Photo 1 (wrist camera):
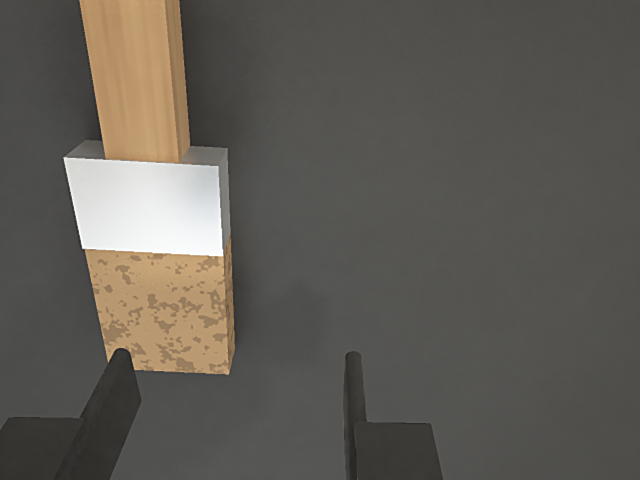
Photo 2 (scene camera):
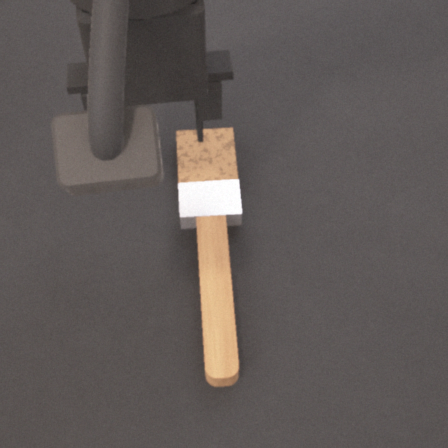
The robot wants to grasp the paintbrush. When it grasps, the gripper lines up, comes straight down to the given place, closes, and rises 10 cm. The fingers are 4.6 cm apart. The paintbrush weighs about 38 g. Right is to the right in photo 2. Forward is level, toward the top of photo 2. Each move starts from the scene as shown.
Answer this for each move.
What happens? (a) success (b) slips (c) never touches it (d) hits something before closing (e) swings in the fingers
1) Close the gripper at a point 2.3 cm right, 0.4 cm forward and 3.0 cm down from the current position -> c
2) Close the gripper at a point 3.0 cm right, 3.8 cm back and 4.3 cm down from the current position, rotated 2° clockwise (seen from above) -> a
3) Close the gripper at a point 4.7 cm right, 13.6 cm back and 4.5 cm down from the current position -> a
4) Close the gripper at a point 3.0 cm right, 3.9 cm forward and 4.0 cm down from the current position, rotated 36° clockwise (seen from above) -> b
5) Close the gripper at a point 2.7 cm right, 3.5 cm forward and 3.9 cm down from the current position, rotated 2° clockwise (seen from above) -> a
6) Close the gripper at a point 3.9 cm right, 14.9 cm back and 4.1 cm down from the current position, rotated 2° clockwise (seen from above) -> c
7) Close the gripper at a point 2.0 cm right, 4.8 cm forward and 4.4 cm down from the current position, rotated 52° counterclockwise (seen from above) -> d
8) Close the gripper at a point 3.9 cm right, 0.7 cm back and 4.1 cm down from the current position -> d
